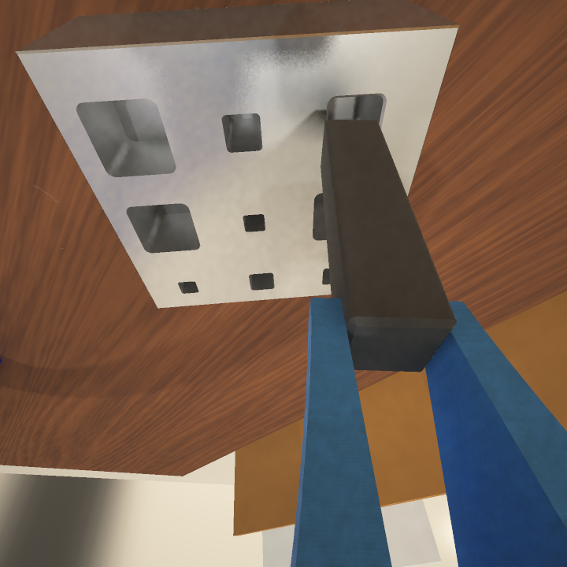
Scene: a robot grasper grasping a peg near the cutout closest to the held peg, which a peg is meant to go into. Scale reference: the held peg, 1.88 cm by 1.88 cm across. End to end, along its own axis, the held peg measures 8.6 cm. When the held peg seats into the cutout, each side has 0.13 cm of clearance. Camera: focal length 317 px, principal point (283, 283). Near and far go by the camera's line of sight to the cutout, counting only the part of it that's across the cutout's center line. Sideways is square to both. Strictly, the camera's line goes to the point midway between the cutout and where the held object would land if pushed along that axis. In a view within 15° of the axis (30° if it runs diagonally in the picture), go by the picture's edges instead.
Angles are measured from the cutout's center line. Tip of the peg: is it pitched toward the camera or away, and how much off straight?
Away, 3°
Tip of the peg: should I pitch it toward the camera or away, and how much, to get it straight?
Toward, 3°
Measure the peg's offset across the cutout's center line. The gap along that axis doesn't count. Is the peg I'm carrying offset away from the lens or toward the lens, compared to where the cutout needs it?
It's offset toward the lens.
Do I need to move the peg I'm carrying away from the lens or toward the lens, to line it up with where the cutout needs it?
I need to move it away from the lens.
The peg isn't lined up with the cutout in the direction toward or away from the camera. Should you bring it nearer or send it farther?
Farther
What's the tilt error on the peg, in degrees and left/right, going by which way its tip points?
5° right
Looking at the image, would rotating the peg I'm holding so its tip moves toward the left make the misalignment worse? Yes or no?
No
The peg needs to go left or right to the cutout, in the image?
Right
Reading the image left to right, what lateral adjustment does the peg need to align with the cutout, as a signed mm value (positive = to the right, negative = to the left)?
+5.0 mm
